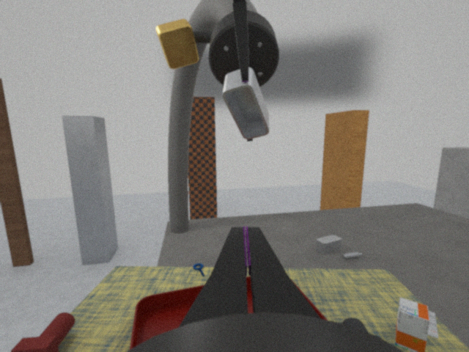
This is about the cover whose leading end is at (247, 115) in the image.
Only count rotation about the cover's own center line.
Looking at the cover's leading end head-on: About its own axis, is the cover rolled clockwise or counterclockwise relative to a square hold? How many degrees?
counterclockwise, 17 degrees

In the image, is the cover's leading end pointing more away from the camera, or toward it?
toward

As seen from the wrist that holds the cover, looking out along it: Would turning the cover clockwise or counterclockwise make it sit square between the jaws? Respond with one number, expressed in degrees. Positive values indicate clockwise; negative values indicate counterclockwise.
-17
